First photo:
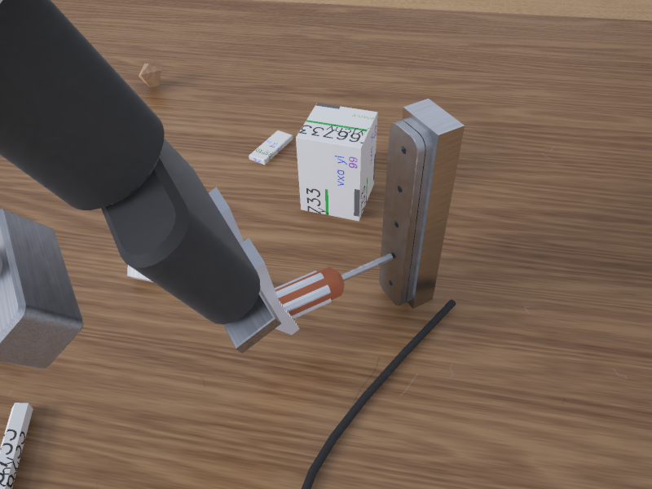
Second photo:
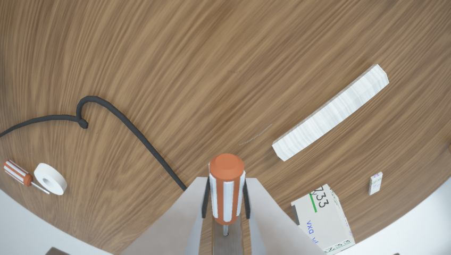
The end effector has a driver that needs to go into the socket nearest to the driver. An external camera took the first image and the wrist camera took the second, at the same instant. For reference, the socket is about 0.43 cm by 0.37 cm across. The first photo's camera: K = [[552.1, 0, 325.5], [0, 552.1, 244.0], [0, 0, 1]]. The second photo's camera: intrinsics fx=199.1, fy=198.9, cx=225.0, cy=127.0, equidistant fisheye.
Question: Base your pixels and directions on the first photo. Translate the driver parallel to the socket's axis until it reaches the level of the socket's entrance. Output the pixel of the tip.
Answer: (394, 255)
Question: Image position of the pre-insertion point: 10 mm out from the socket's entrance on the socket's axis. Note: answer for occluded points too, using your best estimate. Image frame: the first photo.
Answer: (378, 262)
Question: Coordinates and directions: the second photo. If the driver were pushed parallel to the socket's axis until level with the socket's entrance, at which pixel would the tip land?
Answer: (225, 234)
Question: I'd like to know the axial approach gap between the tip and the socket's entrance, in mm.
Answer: 1.9 mm
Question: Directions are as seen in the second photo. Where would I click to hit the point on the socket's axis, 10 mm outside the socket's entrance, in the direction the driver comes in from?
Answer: (226, 229)
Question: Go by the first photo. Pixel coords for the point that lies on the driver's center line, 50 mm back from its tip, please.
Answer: (311, 291)
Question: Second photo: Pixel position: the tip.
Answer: (225, 234)
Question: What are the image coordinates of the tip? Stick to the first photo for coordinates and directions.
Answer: (391, 256)
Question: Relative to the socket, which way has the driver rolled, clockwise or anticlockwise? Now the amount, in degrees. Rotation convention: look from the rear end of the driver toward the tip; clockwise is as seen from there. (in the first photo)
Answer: Hard to tell from this view: probably between 14.0° clockwise and 41.0° anticlockwise. A closer look or another angle would help.
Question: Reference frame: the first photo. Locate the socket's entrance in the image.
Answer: (393, 255)
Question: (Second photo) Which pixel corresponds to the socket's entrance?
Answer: (226, 234)
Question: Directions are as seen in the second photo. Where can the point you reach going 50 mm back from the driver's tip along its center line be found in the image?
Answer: (226, 203)
